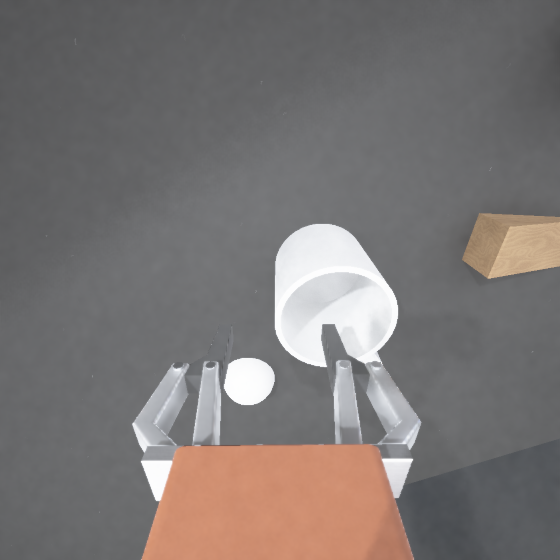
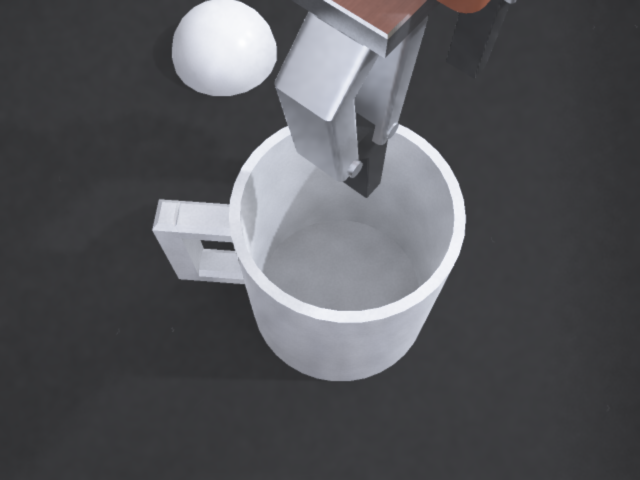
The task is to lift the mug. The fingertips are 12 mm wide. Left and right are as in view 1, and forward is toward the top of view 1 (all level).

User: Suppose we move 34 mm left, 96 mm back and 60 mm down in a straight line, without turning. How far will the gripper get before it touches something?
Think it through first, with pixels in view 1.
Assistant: Path of the gripper's tip: (277, 332) to (240, 374)
Height above the table: 88 mm to 29 mm
After 28 mm, a finger hits the mug at (304, 352).
Answer: About 28 mm
